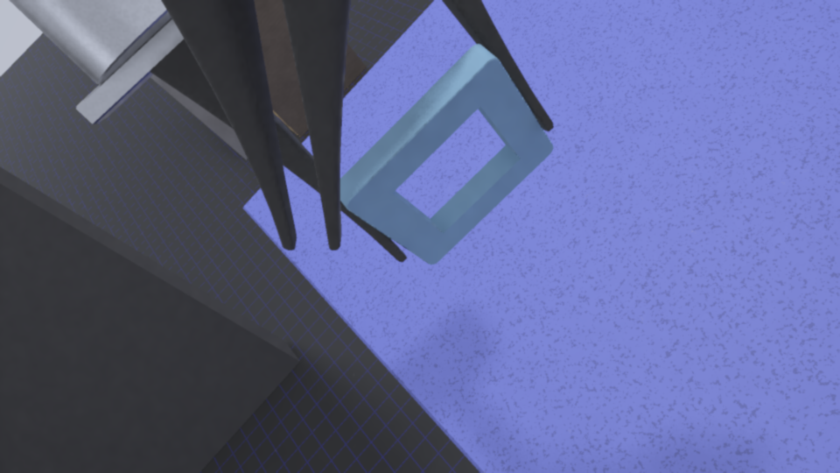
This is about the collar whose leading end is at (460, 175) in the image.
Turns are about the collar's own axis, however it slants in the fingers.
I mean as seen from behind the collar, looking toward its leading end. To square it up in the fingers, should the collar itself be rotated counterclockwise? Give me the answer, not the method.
Yes

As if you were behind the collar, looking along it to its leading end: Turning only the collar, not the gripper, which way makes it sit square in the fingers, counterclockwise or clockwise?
Counterclockwise

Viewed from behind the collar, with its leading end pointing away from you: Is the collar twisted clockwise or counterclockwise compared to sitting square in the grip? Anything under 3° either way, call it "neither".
Clockwise
